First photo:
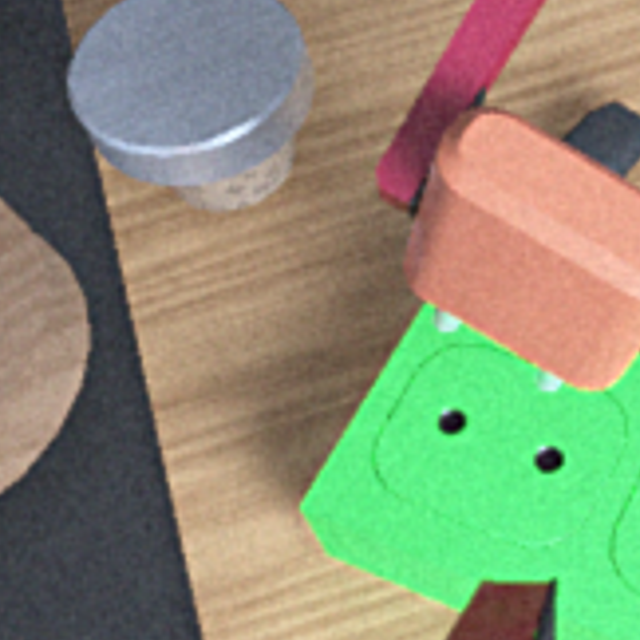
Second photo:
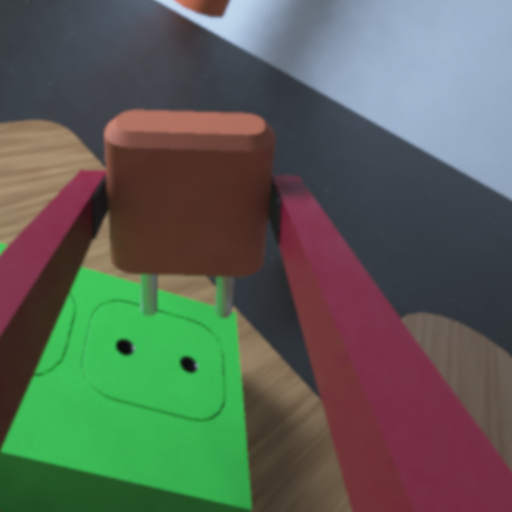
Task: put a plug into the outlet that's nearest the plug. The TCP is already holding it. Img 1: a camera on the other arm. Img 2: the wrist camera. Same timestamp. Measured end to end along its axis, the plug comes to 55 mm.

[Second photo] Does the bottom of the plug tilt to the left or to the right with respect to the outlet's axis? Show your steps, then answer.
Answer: Bottom at [186, 312]
50 mm back along its center line: [190, 143]
If it were straight, that would be at [267, 157]
The difference has a component of 74.1 px to the left
At about 4.49 px/mm, that's 74.1 / 4.49 = 16.5 mm
Its back end leans asin(16.5 / 50) = 19° that way, so its bottom points to the right
Answer: Right

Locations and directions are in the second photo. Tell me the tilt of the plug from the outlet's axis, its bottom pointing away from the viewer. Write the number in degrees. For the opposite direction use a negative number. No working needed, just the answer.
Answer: 7

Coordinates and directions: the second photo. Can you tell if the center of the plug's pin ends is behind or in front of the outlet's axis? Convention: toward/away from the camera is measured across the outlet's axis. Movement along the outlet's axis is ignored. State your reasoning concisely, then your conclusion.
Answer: The second photo: bottom at [186, 312], outlet at [157, 355]
The first photo: bottom at [496, 350], outlet at [500, 440]
Let g be the gap along the axis, d the offset away from the second photo's camera, and s the offset to the right in the second photo
s ≈ 1.5 mm
In the second photo it looks 12.3 mm out along the axis: 0.69 g + 0.73 d = 12.3
In the first photo it looks 14.1 mm out along the axis: 0.48 g - 0.43 d + 0.77 s = 14.1
Solving: g = 22.8 mm, d = -4.7 mm
Answer: In front
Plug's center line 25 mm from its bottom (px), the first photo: [527, 288]
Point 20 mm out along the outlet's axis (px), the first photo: [483, 383]
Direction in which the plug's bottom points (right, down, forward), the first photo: [-0.29, 0.36, 0.89]
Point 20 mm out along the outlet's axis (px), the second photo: [183, 305]
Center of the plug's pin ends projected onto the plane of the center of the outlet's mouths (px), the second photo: [155, 371]
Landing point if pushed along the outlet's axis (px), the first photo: [514, 417]

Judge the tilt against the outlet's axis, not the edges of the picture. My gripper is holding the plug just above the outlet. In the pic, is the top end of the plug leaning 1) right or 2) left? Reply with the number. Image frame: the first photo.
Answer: 1

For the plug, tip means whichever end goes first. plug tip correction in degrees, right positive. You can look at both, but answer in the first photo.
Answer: 15
